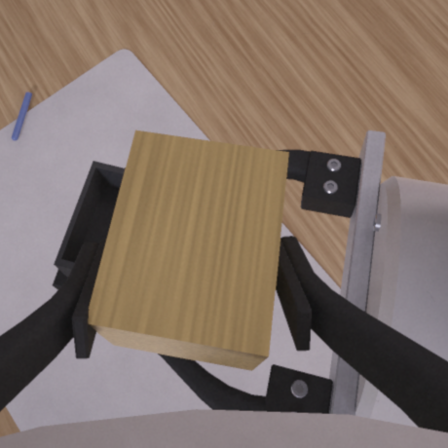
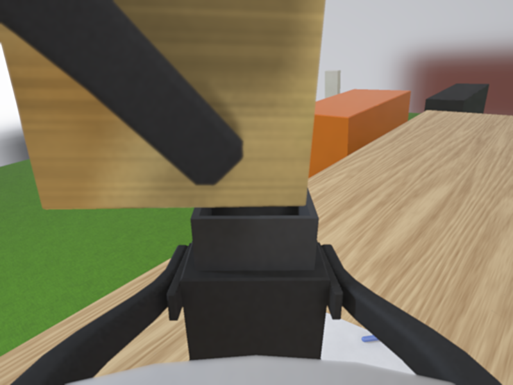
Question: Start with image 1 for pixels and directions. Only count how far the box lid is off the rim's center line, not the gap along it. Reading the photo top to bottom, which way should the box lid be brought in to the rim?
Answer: Toward the top
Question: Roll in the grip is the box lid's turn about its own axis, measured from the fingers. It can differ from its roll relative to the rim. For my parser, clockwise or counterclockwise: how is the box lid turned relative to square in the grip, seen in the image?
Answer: clockwise
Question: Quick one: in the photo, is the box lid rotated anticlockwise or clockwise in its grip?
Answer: It's rotated clockwise in its grip.
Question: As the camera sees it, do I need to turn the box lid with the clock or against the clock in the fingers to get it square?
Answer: against
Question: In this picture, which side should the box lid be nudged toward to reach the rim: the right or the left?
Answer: It should be nudged toward the left.
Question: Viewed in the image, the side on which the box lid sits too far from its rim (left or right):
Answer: Right
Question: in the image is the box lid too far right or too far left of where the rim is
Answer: too far right
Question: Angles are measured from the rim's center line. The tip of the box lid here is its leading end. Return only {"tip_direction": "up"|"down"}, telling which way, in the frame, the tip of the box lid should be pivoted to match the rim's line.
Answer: {"tip_direction": "up"}
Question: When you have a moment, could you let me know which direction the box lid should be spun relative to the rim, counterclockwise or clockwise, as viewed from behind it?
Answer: Clockwise
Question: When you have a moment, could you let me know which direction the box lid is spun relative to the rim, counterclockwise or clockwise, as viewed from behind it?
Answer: Counterclockwise
